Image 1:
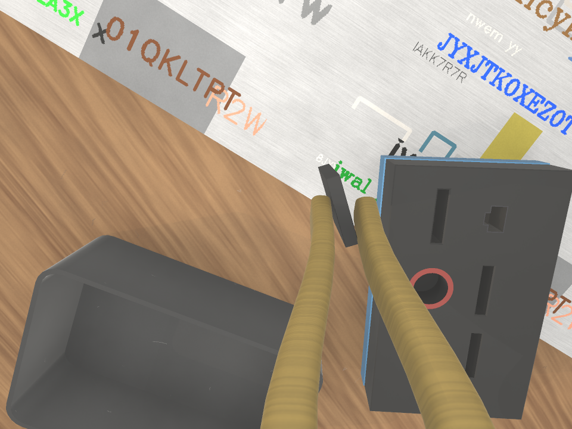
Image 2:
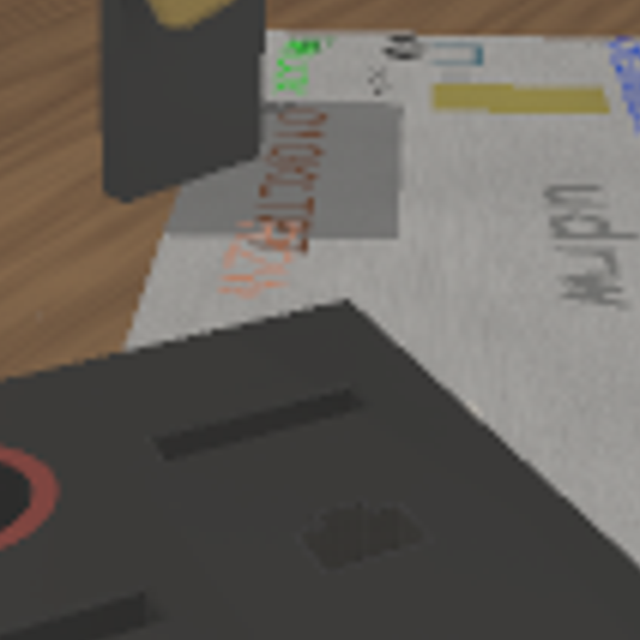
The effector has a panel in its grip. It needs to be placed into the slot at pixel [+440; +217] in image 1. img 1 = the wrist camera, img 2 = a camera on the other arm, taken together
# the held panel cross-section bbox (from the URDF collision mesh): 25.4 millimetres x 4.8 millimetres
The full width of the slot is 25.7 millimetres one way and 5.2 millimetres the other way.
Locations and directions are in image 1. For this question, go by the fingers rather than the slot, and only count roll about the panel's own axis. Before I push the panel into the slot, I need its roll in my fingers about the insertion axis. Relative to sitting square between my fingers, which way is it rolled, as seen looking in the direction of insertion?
Counterclockwise

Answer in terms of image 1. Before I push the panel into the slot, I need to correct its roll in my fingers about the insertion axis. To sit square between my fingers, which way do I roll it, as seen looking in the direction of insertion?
Clockwise

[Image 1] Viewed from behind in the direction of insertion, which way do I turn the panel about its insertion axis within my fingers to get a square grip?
Clockwise

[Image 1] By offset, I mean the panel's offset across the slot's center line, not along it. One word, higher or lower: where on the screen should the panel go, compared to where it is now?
lower

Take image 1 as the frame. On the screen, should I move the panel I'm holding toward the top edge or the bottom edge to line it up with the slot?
bottom

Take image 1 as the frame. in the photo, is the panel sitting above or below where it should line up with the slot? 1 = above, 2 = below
1

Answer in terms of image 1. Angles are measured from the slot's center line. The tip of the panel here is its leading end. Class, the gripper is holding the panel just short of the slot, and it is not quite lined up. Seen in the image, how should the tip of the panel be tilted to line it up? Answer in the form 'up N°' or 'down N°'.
up 2°

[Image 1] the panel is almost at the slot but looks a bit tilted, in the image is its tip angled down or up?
its tip is angled down.

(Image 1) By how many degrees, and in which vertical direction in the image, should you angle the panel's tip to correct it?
2° up

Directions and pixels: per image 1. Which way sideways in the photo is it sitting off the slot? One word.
left

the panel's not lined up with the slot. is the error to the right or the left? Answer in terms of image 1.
to the left

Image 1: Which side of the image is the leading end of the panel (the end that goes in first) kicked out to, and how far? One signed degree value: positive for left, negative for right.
2°

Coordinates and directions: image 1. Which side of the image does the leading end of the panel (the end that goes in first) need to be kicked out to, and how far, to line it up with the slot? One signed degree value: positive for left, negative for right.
-2°

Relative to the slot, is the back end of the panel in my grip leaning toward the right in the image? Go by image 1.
Yes

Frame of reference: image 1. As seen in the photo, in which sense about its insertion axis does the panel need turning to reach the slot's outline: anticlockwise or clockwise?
clockwise

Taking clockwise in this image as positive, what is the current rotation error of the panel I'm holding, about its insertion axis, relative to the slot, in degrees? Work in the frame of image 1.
-19°

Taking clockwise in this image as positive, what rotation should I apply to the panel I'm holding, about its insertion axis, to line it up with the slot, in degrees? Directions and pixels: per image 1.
+19°
